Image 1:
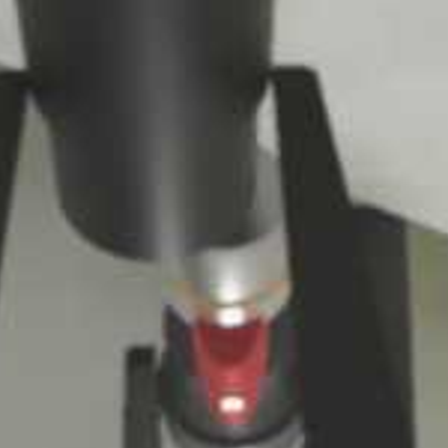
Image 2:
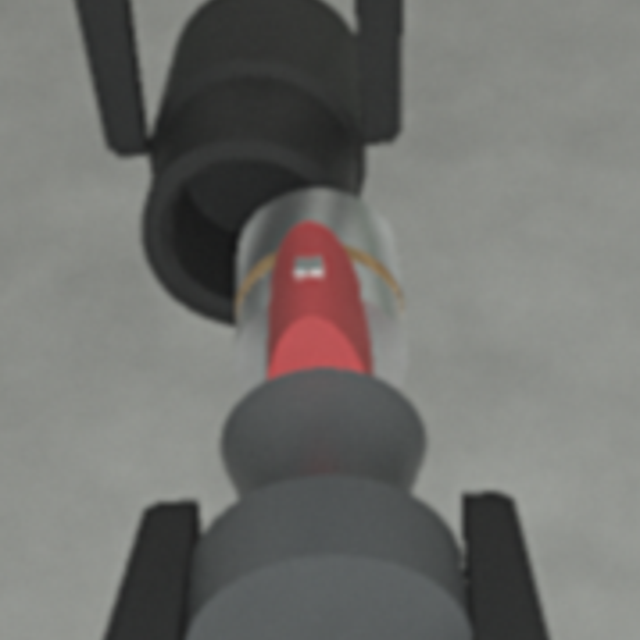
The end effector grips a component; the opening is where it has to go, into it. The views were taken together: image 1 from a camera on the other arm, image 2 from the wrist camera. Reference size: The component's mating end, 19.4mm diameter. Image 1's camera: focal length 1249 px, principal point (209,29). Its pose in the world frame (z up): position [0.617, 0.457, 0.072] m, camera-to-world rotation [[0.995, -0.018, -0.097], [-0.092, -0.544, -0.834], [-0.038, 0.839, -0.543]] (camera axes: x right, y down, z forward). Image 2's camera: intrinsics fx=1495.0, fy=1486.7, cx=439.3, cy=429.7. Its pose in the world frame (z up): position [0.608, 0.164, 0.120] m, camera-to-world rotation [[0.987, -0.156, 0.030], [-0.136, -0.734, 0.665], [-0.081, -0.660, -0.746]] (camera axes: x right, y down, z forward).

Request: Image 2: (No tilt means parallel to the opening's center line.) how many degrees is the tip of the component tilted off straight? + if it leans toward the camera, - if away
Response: +4.3°
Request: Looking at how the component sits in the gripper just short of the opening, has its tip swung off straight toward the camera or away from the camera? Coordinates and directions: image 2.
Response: Its tip has swung 4.3° toward the camera.
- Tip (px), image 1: (222,190)
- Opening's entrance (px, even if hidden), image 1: (157,179)
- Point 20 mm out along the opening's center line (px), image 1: (162,267)
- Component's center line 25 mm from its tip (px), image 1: (228,283)
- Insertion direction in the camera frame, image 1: [-0.01, -0.72, -0.70]
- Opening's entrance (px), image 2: (248,238)
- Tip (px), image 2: (318,253)
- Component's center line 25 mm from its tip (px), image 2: (322,377)
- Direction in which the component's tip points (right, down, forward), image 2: [-0.08, -0.64, 0.76]
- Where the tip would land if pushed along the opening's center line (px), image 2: (319,239)
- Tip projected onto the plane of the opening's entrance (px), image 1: (222,173)
